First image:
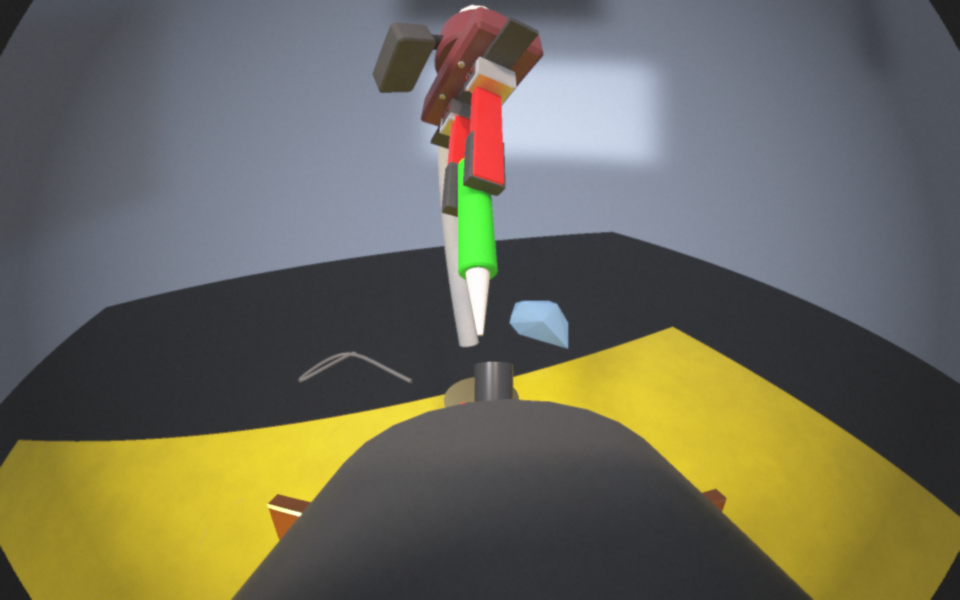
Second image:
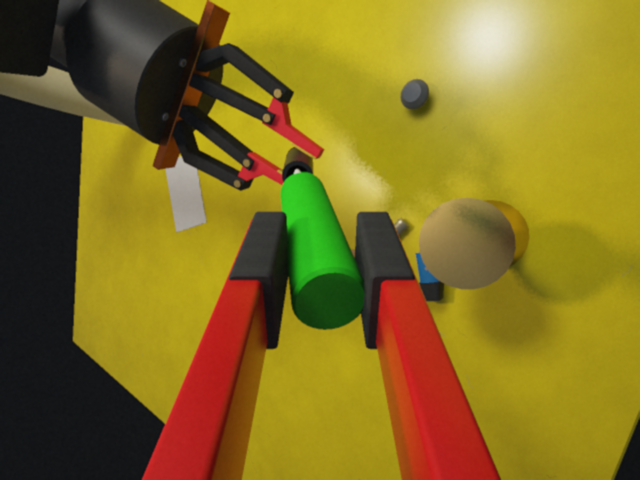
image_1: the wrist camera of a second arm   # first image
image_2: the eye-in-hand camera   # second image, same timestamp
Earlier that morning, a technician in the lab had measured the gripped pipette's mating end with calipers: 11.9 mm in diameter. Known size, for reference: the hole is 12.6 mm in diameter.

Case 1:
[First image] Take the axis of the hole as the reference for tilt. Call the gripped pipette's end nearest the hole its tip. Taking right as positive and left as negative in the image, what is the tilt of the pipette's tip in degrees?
3°
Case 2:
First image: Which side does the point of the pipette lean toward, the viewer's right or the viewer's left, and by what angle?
The viewer's right, 3°
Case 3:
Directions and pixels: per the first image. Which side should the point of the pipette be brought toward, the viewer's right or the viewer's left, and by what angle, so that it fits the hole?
The viewer's left, 3°
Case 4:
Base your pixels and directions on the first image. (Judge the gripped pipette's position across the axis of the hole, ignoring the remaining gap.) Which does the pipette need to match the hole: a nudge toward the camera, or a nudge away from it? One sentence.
It needs a nudge away from the camera.
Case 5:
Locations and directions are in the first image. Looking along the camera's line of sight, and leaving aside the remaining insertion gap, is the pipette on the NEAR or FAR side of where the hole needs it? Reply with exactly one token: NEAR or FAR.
NEAR
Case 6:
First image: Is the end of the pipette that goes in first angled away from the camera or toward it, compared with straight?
toward
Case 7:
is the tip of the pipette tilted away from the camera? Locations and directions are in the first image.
no
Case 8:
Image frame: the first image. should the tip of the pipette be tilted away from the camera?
yes
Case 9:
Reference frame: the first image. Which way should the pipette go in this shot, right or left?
It should go right.
